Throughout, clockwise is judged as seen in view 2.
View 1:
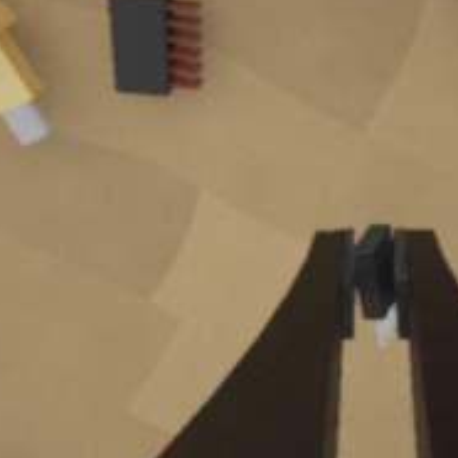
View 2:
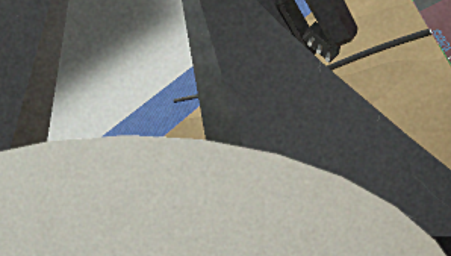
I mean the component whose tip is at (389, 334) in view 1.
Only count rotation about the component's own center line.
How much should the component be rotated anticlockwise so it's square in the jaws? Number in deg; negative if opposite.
-20
